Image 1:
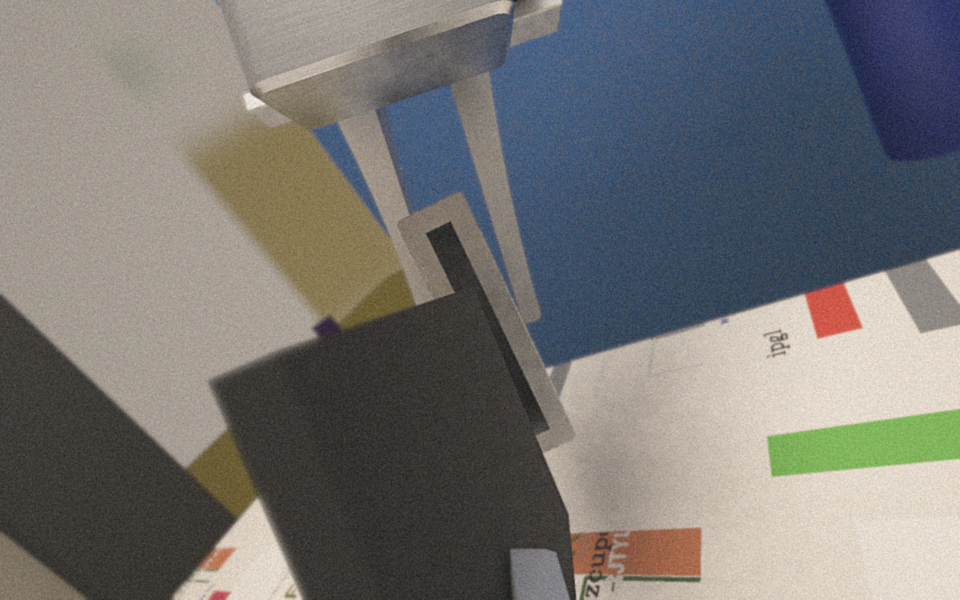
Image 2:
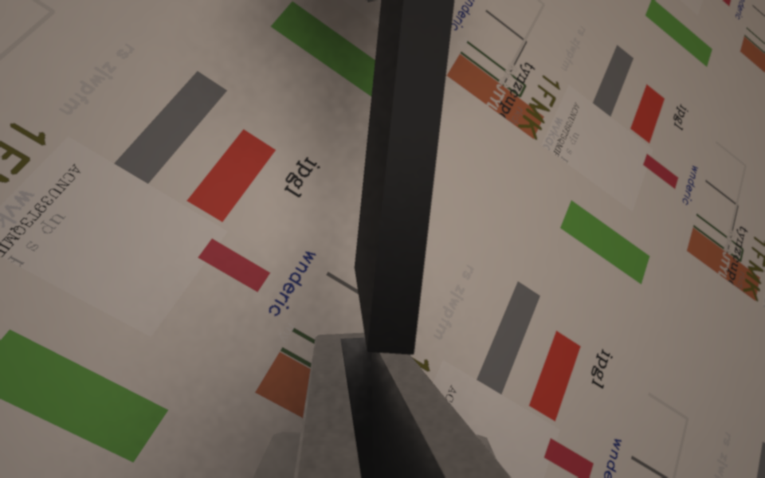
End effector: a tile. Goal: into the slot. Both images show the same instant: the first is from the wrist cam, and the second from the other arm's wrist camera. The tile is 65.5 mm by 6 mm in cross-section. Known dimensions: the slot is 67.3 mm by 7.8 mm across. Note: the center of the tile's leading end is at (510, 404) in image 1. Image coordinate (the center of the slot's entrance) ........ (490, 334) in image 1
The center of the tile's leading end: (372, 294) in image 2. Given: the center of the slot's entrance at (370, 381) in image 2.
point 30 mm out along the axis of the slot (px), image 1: (494, 364)
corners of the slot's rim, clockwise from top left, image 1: (425, 233), (450, 220), (550, 428), (526, 439)
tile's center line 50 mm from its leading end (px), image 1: (488, 494)
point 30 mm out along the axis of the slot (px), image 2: (367, 200)
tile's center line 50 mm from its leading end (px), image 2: (397, 50)
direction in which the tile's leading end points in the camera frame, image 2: [-0.10, 0.99, 0.07]
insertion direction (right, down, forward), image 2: [0.02, 1.00, -0.04]
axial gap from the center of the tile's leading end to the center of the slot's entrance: 12 mm
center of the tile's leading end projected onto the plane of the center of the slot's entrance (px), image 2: (373, 354)
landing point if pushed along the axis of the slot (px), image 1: (507, 388)

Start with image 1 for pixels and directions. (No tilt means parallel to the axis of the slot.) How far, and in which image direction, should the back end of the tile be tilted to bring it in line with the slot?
8° to the right

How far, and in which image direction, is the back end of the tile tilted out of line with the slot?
8° to the left

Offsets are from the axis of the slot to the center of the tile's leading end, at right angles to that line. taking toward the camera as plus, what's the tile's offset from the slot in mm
-17 mm

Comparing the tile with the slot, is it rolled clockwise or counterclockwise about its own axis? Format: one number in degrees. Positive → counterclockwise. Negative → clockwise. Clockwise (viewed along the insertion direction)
-2

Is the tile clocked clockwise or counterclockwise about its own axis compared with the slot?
clockwise

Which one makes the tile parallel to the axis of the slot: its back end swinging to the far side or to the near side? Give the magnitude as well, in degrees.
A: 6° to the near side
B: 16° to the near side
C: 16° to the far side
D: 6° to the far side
D

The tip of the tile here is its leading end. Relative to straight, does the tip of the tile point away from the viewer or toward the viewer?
away

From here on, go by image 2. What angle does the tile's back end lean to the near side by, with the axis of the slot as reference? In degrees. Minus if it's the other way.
7
